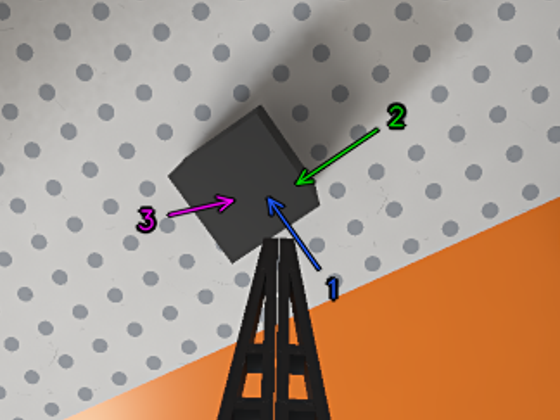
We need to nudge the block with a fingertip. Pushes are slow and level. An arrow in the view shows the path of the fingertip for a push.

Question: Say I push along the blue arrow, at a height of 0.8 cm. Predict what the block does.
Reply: It slides along with almost no turn.
